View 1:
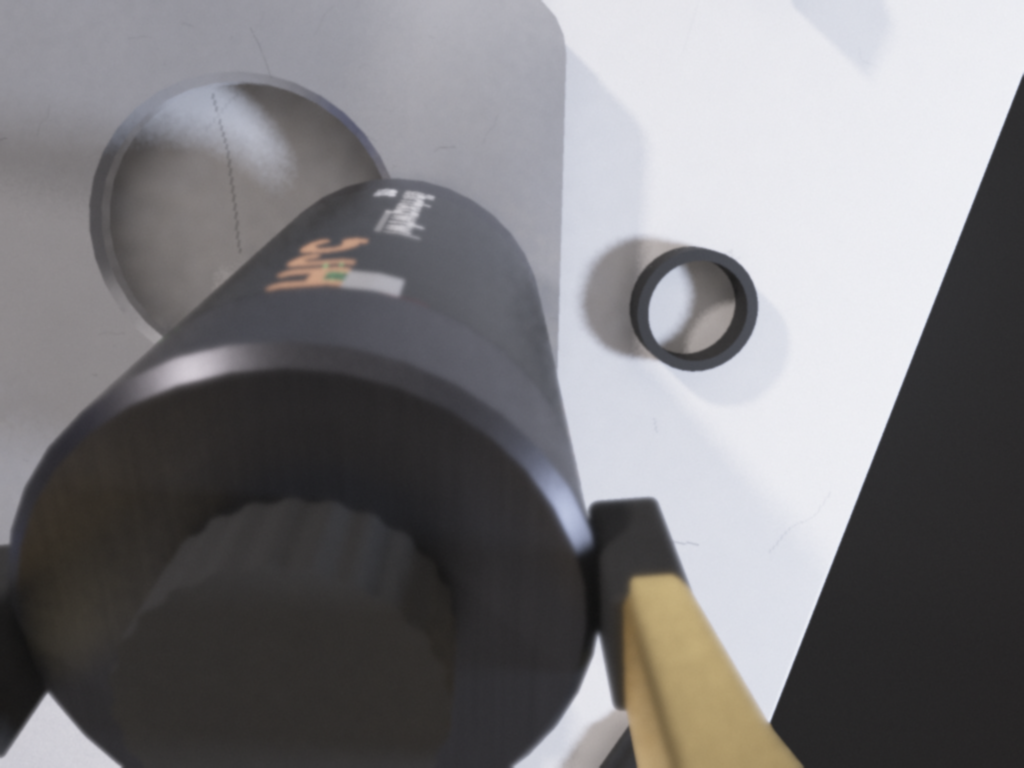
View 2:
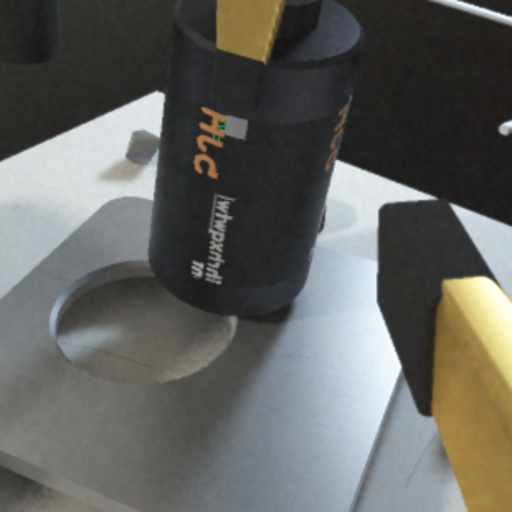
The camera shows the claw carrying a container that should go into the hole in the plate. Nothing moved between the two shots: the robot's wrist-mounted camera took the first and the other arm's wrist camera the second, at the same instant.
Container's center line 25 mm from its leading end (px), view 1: [390, 355]
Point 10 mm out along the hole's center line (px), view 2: [143, 294]
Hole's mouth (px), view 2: [143, 315]
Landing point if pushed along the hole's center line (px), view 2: [227, 278]
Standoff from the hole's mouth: 9 mm
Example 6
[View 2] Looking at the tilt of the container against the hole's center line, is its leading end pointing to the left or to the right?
Left
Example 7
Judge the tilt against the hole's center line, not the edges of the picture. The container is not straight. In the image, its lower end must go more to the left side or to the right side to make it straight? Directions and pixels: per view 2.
right
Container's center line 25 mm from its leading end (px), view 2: [235, 212]
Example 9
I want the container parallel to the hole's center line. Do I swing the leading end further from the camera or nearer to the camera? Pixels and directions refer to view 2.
Nearer
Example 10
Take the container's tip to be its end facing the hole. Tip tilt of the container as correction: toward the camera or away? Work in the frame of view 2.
As correction, the tip should be tilted 7° toward the camera.
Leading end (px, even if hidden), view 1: [402, 318]
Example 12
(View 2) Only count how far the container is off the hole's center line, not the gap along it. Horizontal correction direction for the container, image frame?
left
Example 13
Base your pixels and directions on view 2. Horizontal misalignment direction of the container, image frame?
right
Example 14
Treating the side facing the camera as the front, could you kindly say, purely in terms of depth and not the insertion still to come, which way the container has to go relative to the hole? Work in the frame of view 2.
Toward the front
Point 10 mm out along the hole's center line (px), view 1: [239, 235]
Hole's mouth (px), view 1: [248, 232]
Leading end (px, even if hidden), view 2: [227, 259]
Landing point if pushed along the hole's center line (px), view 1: [403, 312]
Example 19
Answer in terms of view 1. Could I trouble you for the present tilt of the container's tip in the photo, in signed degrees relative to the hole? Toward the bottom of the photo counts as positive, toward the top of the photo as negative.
-8°
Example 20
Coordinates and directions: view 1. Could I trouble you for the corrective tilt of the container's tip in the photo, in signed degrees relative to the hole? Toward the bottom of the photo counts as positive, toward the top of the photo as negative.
+8°
